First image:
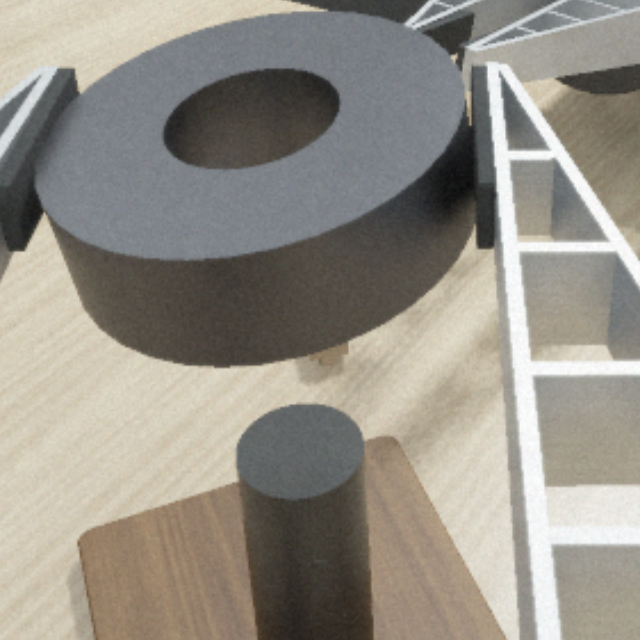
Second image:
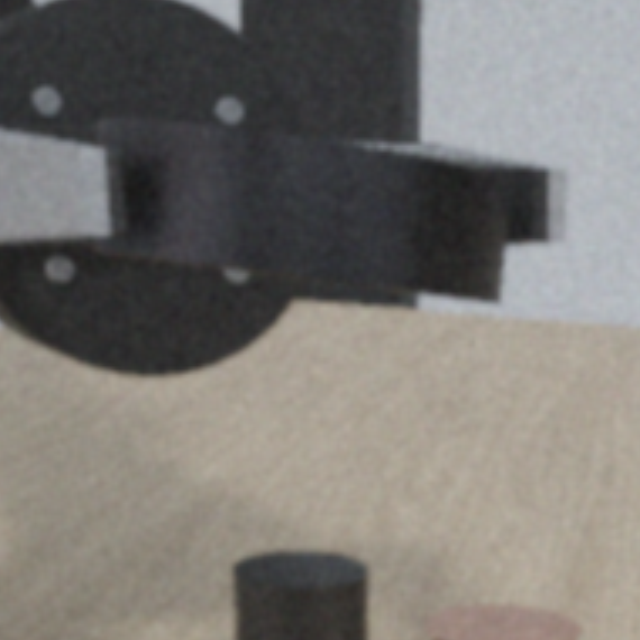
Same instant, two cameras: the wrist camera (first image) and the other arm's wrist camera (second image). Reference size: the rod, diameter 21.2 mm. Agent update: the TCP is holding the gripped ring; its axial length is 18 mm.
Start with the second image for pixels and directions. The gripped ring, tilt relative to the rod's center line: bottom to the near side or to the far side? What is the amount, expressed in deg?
7° to the near side
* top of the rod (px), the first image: [300, 448]
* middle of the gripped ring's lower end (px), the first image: [278, 217]
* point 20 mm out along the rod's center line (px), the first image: [291, 353]
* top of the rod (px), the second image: [301, 568]
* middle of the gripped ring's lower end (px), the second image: [302, 279]
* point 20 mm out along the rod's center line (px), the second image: [299, 443]
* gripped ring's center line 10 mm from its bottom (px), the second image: [307, 209]
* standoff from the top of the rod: 44.9 mm
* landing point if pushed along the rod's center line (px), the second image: [305, 569]
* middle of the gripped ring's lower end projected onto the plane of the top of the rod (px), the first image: [297, 445]
